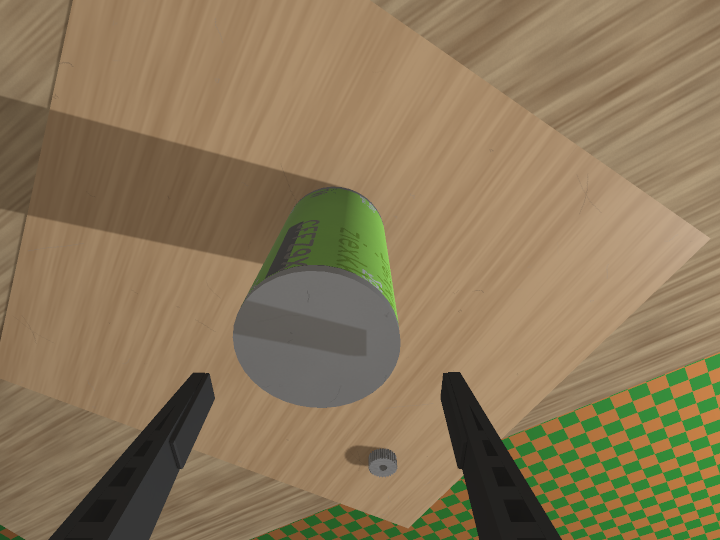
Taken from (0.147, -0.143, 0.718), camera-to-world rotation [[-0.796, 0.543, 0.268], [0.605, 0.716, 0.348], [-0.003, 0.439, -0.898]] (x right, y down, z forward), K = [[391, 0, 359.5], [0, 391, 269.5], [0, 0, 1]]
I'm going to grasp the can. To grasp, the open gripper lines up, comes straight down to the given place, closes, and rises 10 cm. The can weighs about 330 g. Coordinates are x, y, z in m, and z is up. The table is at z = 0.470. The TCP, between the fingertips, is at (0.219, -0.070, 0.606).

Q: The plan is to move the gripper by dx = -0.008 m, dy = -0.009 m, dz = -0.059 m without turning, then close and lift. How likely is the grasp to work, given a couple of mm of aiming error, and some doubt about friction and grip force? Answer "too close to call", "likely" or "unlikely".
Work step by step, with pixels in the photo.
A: Open fingertips: (251, 282) and (423, 282)
Their height above the table: 0.077 m
Way in: clear.
The fingers overlap it by 0.045 m from their tips.
Width at the pads: 0.065 m
Once gripped, the pads press on it head-on.
Weight: about 330 g
Center of mass: (328, 275), 0.004 m horizontally from the middle of where it's gripped
The pads can hold that.
Answer: likely
